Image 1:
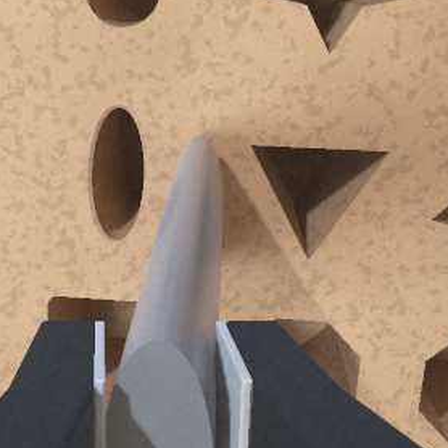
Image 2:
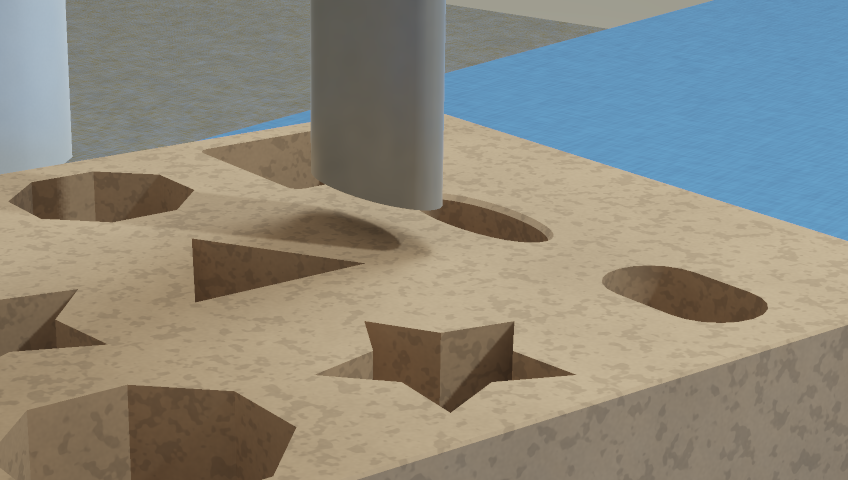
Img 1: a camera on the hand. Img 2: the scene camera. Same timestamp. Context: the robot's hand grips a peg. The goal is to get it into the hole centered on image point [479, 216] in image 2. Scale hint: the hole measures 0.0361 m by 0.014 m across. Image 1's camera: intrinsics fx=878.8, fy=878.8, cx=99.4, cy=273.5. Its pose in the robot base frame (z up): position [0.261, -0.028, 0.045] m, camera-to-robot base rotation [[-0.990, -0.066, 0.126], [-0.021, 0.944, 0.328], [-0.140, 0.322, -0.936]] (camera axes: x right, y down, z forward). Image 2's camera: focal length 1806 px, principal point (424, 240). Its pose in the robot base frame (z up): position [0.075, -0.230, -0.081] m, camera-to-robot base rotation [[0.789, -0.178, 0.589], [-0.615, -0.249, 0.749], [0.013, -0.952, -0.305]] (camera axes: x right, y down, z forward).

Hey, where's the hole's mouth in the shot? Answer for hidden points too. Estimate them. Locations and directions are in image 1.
(117, 176)
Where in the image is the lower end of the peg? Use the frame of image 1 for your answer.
(196, 205)
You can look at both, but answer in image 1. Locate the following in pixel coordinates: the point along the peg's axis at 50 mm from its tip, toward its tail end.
(187, 267)
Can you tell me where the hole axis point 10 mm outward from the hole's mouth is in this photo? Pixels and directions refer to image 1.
(112, 185)
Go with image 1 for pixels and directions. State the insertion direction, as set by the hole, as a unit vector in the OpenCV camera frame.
[0.14, -0.32, 0.94]
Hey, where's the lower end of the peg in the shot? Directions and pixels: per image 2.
(374, 187)
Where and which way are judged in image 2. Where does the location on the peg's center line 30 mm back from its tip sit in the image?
(375, 26)
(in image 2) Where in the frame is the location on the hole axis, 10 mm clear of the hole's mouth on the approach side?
(480, 166)
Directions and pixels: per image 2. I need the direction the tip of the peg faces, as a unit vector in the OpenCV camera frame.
[-0.01, 0.95, 0.31]
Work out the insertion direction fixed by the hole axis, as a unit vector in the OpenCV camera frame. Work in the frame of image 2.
[-0.01, 0.95, 0.31]
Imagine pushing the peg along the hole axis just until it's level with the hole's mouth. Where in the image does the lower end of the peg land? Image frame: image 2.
(374, 230)
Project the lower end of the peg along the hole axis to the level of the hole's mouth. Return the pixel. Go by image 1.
(197, 197)
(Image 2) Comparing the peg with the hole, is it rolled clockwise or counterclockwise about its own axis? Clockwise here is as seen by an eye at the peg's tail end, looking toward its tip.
counterclockwise
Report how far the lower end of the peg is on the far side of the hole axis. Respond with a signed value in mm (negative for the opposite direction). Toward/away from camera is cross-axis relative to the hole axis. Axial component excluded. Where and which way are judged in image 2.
-9.8
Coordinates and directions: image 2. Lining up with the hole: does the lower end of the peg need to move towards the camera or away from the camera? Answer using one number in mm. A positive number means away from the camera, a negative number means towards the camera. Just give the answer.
9.8
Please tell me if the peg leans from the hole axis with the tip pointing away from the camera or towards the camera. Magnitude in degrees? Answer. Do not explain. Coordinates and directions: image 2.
0.0°
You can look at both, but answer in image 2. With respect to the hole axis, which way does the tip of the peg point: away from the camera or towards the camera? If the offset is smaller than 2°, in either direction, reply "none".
none
